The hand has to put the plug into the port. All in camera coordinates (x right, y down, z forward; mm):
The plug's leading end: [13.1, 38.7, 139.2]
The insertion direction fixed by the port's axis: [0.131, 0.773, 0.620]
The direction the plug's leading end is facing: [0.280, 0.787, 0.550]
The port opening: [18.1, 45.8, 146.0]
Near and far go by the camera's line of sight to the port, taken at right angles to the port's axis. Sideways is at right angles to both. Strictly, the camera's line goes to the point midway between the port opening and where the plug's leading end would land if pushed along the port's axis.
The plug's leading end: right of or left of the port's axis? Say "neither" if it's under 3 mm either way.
Left
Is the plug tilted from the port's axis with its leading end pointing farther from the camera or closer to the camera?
Closer
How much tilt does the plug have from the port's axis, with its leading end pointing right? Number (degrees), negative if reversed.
9
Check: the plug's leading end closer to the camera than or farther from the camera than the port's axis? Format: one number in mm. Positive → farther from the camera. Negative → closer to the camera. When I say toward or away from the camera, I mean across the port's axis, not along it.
-0.9
